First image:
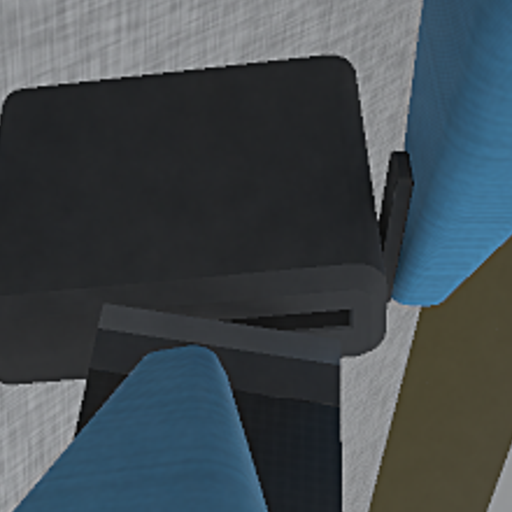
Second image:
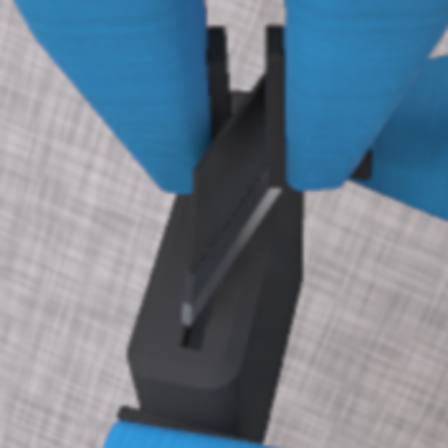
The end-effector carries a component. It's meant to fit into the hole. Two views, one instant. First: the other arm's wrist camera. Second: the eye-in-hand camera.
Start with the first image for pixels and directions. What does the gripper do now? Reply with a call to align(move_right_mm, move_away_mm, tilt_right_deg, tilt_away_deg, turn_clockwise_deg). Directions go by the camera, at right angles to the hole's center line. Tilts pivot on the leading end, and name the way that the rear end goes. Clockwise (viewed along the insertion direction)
align(0.6, 2.5, 4, 6, -14)
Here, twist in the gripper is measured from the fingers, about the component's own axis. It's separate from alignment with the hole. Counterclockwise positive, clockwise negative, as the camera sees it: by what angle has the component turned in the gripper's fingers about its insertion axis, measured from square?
-27°
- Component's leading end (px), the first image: (221, 325)
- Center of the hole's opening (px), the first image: (227, 329)
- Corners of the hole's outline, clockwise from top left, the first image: (104, 332), (350, 311), (350, 327), (108, 347)
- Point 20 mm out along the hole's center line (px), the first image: (229, 479)
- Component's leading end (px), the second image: (235, 249)
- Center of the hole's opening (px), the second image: (215, 257)
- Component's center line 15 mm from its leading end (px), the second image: (245, 166)
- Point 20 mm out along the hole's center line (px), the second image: (203, 149)
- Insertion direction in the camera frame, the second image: [0.01, 0.49, 0.87]
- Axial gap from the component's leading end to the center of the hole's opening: 0.18 cm
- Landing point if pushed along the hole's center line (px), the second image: (236, 258)
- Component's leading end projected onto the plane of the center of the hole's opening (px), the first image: (221, 313)
